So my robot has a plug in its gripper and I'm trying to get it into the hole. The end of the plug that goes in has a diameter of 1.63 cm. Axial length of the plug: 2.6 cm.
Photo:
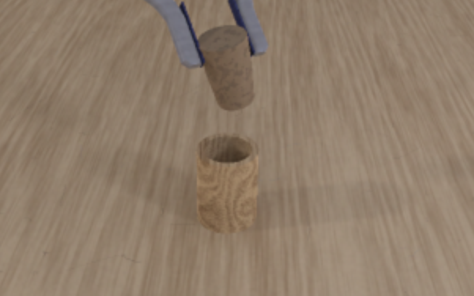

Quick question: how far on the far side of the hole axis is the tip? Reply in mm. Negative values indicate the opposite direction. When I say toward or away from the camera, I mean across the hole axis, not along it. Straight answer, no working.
13.3
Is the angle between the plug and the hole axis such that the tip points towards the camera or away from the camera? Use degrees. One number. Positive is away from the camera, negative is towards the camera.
6
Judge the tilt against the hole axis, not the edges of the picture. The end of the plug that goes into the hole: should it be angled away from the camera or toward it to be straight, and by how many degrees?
Toward the camera, 6°
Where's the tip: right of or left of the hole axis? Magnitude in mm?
right, 2.7 mm
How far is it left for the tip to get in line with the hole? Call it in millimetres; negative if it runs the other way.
2.7
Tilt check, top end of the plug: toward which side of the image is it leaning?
Left
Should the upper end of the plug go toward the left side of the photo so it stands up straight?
No
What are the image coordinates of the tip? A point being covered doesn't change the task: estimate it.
(235, 99)
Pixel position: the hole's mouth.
(227, 149)
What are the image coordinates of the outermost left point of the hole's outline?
(202, 149)
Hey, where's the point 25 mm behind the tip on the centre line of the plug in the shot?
(222, 40)
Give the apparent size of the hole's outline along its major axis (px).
49 px
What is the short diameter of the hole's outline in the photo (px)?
27 px
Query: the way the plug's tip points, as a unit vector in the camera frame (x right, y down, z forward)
[0.15, 0.81, 0.57]
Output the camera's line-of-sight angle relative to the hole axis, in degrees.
57°
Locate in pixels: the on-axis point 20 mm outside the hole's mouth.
(228, 99)
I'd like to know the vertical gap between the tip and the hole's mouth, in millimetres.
12.6 mm
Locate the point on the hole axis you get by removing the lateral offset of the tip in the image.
(228, 118)
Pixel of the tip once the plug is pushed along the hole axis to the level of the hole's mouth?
(235, 129)
